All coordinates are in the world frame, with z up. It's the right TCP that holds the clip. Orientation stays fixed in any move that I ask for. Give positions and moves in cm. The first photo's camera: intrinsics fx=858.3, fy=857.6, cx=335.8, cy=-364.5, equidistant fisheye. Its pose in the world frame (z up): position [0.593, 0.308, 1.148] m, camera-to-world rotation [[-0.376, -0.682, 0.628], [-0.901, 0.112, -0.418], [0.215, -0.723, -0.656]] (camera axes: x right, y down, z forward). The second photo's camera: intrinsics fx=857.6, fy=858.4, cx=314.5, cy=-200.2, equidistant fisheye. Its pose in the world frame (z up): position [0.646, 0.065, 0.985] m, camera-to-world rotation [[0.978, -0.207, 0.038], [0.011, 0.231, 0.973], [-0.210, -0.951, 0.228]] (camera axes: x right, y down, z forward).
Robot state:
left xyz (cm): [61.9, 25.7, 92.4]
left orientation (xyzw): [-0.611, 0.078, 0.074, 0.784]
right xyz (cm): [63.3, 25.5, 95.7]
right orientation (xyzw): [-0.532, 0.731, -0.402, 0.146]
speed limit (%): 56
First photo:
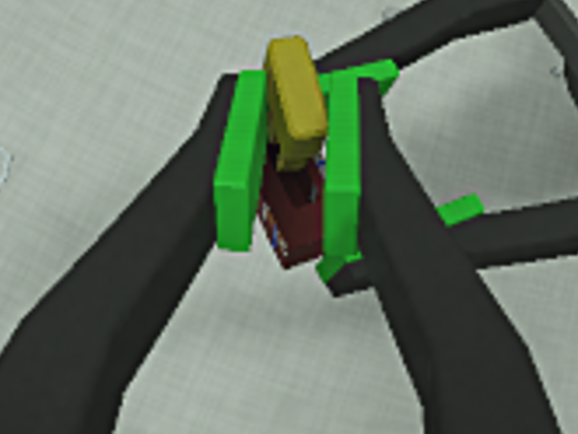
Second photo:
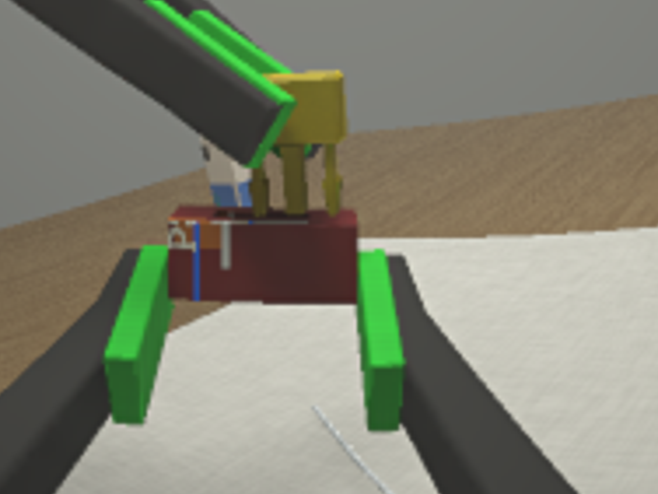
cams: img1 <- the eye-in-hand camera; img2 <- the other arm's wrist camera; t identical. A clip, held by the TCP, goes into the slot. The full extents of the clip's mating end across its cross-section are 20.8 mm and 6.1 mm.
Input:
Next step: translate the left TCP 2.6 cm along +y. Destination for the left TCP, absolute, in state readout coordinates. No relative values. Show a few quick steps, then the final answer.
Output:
Now at [61.9, 25.7, 92.4]
Move by [0.0, 2.6, 0.0]
x: 61.9 + 0.0 = 61.9
y: 25.7 + 2.6 = 28.3
z: 92.4 + 0.0 = 92.4
Final answer: [61.9, 28.3, 92.4]
